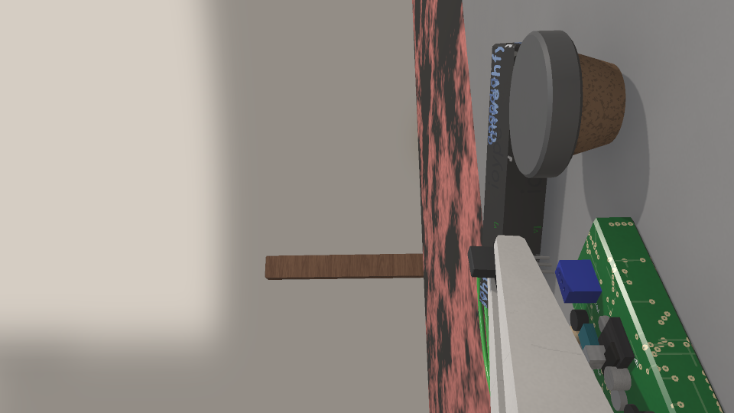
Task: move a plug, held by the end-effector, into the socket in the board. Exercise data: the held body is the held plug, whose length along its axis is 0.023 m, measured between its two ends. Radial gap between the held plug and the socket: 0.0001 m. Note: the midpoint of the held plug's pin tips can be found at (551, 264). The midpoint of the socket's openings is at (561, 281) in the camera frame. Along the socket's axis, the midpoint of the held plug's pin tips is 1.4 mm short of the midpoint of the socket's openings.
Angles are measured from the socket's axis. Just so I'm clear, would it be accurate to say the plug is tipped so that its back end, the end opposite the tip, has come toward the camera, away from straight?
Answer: Yes
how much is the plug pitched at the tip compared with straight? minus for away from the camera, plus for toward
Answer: -4°
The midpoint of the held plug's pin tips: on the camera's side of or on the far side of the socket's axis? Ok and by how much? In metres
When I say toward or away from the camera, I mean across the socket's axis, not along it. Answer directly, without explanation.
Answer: far side, 0.004 m
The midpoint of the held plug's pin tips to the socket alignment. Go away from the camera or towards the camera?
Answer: towards
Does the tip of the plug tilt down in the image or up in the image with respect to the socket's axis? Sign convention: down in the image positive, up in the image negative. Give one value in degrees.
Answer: 3
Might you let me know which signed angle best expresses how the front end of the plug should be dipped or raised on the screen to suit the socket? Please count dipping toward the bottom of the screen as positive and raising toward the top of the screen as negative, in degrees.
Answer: -3°
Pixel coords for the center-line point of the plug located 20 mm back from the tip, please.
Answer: (481, 261)
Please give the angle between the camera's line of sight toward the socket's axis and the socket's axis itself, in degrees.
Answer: 71°
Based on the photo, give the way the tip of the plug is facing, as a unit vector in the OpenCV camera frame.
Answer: [1.00, 0.05, 0.03]
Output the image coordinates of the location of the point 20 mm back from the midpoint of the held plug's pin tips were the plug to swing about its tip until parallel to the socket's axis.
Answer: (480, 265)
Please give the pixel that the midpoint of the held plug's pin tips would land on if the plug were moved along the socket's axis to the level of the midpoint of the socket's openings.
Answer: (556, 264)
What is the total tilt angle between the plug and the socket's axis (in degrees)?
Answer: 5°
